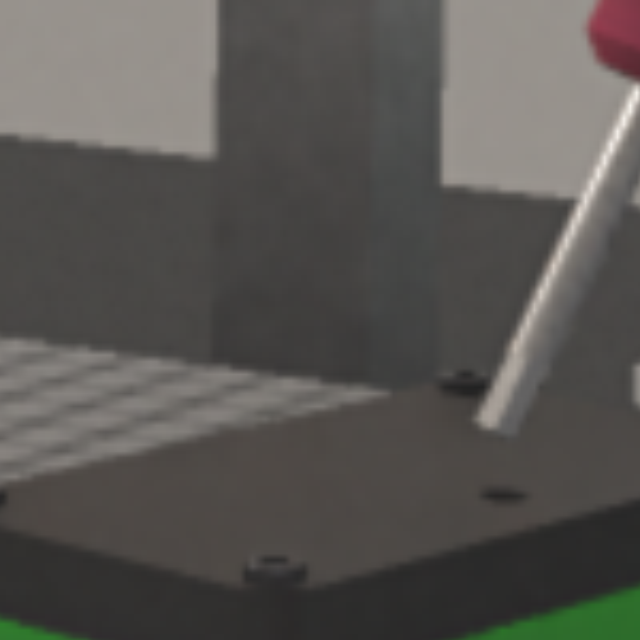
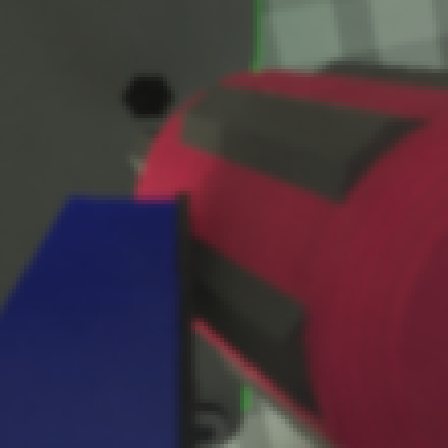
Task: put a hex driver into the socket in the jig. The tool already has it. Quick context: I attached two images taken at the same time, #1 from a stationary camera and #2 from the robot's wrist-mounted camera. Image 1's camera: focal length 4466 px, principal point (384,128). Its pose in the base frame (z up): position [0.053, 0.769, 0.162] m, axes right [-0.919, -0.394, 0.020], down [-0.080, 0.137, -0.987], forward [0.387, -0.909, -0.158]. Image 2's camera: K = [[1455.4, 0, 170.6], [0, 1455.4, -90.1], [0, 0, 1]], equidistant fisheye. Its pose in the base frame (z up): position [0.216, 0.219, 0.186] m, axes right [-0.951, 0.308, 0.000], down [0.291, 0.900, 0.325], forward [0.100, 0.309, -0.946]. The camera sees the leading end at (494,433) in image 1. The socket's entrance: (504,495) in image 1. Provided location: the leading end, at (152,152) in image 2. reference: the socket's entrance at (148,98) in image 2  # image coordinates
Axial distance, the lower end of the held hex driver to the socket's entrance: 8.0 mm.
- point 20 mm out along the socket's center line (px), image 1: (509,330)
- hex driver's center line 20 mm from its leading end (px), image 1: (567,280)
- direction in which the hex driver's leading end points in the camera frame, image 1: [-0.43, 0.90, 0.00]
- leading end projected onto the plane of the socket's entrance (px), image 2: (152,119)
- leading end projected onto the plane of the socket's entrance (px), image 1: (493,500)
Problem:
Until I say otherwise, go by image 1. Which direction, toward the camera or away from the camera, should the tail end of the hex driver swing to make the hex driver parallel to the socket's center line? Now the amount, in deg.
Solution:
10.1° toward
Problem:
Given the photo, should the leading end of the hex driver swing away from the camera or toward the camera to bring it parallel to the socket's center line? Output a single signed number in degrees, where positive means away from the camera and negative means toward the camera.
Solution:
+10.1
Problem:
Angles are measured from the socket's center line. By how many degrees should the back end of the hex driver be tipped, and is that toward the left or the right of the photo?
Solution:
24.0°, toward the left.
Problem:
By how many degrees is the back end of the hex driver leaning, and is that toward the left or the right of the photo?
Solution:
24.0°, toward the right.
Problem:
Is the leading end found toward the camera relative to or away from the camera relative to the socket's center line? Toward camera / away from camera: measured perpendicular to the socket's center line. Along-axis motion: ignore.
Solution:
toward
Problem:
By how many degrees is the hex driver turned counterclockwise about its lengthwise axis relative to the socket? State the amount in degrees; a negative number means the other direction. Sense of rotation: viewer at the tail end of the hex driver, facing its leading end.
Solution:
0.0
